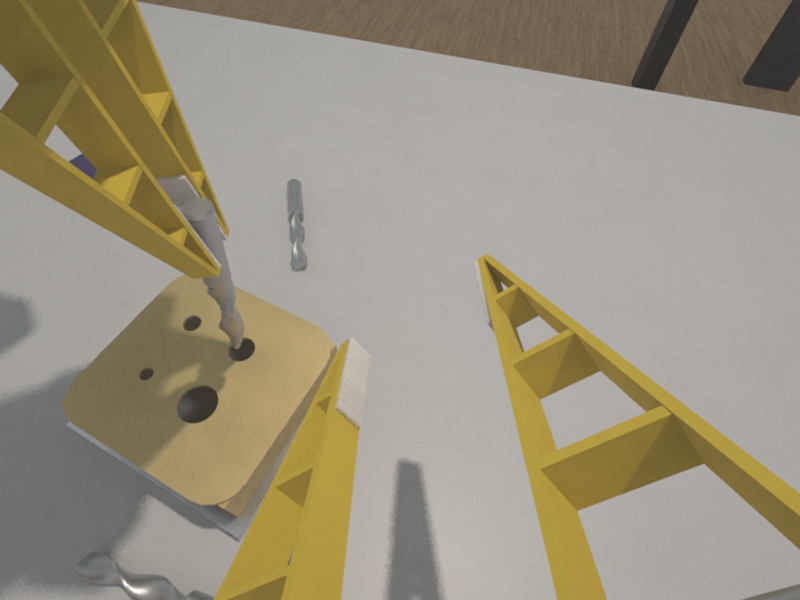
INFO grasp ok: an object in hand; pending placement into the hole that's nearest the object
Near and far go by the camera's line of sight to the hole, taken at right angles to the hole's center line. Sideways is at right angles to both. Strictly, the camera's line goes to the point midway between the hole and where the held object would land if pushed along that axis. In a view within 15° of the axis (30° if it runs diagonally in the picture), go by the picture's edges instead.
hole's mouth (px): (241, 349)
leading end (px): (235, 339)
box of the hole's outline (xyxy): [227, 337, 255, 361]
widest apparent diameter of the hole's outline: 28 px
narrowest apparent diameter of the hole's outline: 22 px
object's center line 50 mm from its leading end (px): (213, 265)
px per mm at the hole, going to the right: 2.4
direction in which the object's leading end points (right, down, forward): [-0.14, 0.57, 0.81]
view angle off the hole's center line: 33°
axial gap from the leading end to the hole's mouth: 0.73 cm
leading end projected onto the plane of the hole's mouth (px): (240, 347)
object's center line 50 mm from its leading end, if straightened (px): (191, 268)
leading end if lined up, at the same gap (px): (236, 341)

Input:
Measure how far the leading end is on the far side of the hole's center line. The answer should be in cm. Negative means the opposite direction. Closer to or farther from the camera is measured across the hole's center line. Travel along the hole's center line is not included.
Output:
0.12

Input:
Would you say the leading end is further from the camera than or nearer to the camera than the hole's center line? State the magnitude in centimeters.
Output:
further, 0.12 cm

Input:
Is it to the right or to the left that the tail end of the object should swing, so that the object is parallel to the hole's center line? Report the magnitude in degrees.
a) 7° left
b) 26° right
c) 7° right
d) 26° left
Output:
a
